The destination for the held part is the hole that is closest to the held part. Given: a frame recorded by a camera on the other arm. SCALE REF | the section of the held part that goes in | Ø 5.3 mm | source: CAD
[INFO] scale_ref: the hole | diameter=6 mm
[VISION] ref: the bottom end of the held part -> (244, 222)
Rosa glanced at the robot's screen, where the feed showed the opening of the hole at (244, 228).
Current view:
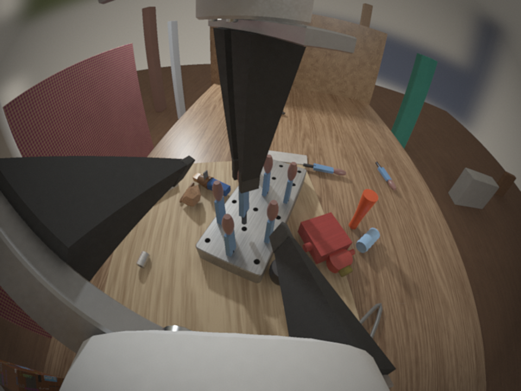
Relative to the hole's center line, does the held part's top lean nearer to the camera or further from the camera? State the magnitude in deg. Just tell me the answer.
0°

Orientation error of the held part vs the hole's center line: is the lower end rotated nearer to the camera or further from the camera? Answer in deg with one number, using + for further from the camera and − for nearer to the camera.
0
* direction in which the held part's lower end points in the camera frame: [-0.05, 0.69, 0.72]

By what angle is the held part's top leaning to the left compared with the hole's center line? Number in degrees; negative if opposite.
0
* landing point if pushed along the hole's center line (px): (244, 228)
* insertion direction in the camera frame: [-0.05, 0.70, 0.72]
